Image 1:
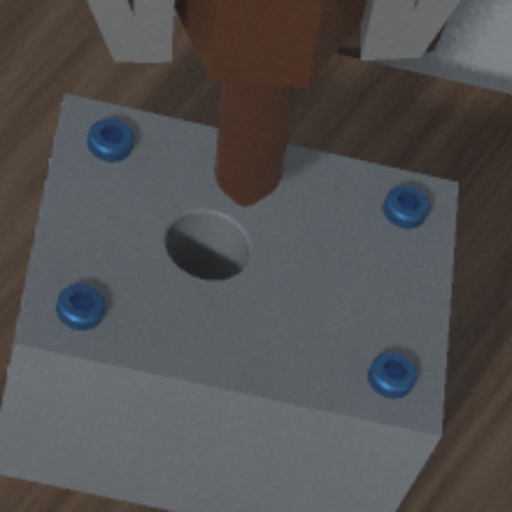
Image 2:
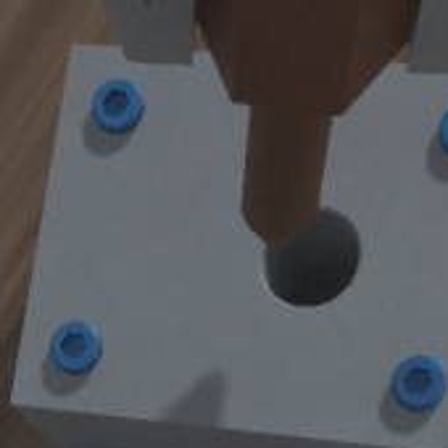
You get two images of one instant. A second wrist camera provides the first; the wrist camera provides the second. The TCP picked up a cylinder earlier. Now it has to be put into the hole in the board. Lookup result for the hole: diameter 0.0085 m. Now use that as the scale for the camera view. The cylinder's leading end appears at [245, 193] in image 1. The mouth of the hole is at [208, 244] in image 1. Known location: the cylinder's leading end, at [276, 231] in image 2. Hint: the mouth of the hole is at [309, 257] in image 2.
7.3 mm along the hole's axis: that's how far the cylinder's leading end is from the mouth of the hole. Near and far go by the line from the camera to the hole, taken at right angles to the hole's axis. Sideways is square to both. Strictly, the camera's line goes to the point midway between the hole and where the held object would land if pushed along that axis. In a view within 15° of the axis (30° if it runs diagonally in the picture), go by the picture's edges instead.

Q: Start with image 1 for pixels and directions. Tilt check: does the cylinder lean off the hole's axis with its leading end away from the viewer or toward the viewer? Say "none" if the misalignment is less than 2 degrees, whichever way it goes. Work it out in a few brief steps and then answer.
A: If it were straight, the cylinder would be seen about 46° from end-on
It's seen about 31° from end-on
Its top leans 46 - 31 = 15° toward the viewer, so its leading end points away from the viewer
=> Away
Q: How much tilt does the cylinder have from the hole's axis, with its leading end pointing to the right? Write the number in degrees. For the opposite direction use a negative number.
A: 7
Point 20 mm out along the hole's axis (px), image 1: [262, 86]
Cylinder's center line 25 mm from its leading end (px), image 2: [299, 40]
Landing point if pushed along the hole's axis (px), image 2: [288, 259]
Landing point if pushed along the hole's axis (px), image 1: [226, 246]
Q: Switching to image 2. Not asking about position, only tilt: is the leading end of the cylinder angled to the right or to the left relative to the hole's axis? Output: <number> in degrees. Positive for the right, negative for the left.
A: -15
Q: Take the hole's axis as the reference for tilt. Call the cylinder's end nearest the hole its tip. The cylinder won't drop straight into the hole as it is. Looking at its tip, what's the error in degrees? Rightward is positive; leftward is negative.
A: -15°
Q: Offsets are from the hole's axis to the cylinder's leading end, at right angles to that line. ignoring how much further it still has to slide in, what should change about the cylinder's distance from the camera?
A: make it closer
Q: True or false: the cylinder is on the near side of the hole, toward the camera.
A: False
